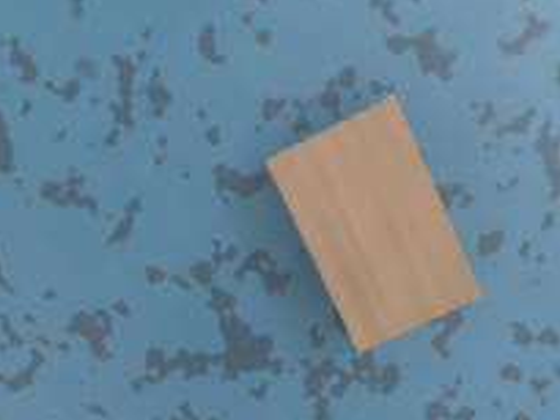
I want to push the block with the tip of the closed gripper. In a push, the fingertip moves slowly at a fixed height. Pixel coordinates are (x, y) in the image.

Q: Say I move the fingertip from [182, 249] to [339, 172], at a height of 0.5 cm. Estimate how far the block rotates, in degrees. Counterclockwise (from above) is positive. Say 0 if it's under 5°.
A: -35
